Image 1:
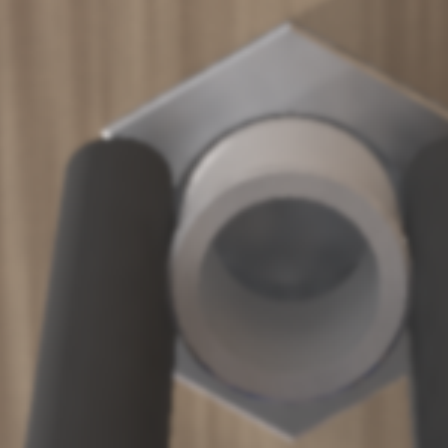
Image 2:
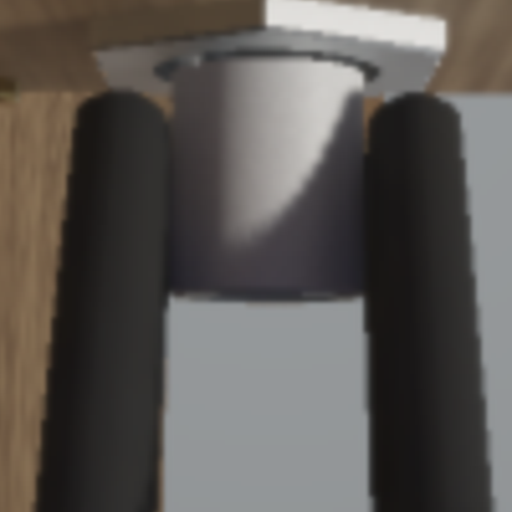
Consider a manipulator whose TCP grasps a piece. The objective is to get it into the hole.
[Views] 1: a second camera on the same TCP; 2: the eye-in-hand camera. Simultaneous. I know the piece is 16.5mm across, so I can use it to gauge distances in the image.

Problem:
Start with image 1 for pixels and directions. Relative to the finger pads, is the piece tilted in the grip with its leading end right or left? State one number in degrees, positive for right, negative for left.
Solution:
0
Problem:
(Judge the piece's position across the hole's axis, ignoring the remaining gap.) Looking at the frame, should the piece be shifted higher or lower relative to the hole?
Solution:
Lower
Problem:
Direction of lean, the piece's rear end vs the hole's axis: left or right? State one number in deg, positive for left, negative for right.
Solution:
0
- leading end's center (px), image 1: [290, 224]
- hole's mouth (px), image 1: [291, 236]
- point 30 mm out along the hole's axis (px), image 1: [291, 347]
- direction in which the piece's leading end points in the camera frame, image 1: [0.02, -0.13, 0.99]
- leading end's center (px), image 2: [267, 77]
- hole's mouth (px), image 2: [266, 73]
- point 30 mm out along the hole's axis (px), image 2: [264, 429]
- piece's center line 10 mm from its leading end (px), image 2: [266, 193]
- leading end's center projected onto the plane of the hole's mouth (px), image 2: [267, 75]
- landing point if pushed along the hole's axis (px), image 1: [290, 224]
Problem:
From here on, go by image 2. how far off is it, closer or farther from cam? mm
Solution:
farther, 1.0 mm
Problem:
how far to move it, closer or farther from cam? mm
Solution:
closer, 1.0 mm
